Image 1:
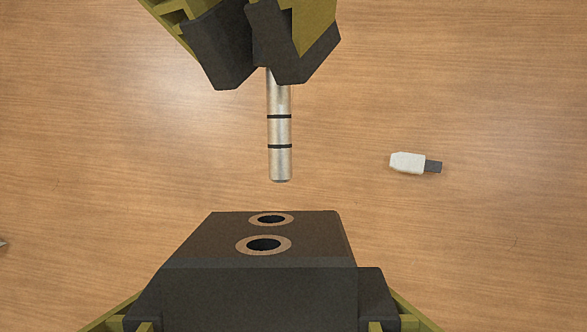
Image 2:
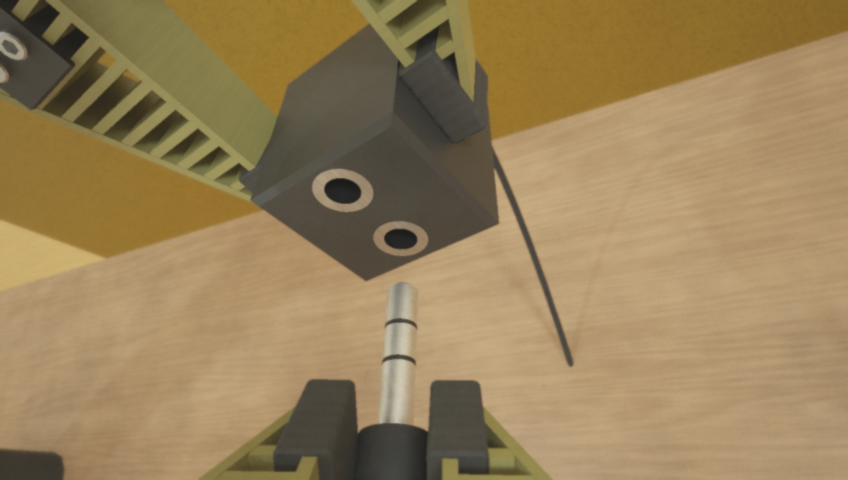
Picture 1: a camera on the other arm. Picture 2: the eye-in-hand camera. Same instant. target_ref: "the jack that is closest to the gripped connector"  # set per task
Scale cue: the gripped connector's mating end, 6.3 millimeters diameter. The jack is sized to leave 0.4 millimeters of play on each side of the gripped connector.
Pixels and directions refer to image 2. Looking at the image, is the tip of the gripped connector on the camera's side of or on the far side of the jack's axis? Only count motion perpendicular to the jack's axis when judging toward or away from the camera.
Far side

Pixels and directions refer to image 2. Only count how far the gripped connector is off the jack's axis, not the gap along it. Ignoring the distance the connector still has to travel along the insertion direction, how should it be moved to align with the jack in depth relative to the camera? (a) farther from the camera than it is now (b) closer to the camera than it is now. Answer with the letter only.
b

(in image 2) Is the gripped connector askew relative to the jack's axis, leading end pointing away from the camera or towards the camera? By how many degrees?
0°

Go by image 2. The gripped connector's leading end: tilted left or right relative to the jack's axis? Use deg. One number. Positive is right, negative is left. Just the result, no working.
0
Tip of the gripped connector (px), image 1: (280, 181)
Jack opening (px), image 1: (271, 219)
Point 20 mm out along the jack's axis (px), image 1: (268, 141)
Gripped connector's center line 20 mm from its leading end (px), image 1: (278, 104)
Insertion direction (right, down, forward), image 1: [0.02, 0.99, 0.14]
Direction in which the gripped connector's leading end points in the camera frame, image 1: [0.02, 0.99, 0.14]
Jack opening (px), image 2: (400, 239)
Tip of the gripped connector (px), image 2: (403, 288)
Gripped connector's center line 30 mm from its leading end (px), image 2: (394, 435)
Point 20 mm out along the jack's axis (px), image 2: (395, 322)
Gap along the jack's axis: 9.0 mm
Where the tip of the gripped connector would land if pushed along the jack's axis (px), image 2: (405, 253)
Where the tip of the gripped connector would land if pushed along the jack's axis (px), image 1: (281, 214)

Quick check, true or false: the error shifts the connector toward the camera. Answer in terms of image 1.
False

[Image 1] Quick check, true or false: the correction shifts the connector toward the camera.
True
